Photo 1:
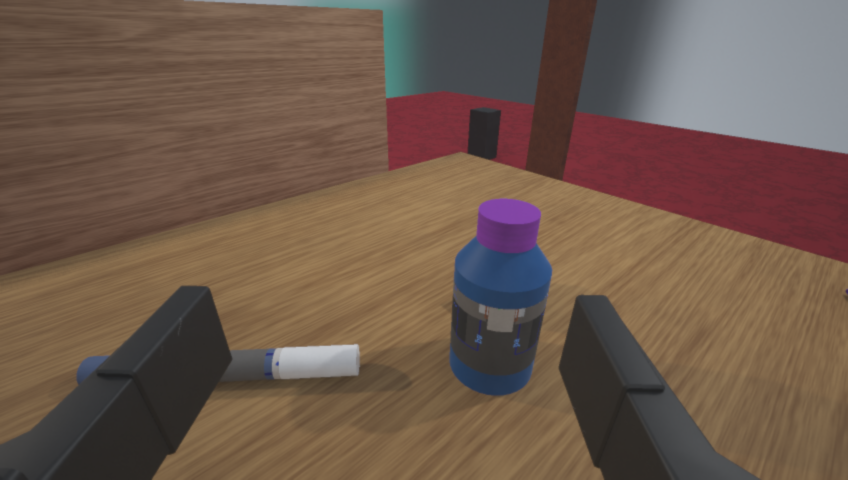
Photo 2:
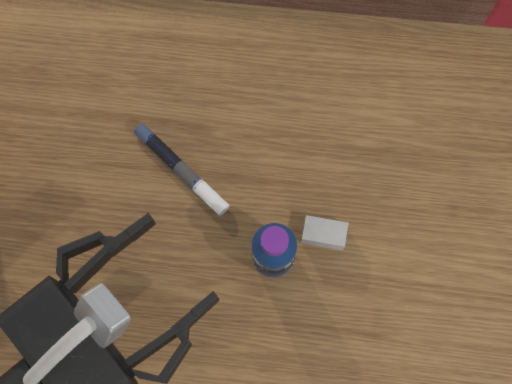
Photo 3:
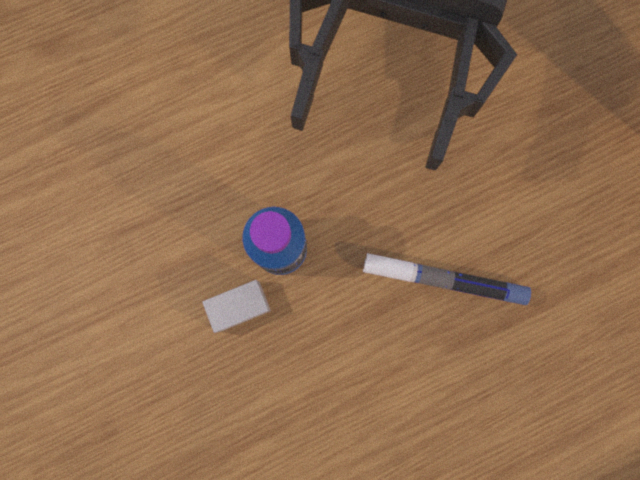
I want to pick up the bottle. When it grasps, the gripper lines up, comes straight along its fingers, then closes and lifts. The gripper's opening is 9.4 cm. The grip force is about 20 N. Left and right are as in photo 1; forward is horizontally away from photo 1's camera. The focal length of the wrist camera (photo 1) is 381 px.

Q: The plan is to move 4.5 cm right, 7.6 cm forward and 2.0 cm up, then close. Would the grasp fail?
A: Yes

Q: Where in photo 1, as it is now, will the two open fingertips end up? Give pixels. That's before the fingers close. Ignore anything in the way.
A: [400, 167] and [623, 171]

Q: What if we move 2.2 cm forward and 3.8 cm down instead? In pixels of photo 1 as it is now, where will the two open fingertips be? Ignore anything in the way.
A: [274, 364] and [527, 370]

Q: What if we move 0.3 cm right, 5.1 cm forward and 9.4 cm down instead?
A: [320, 398] and [504, 403]
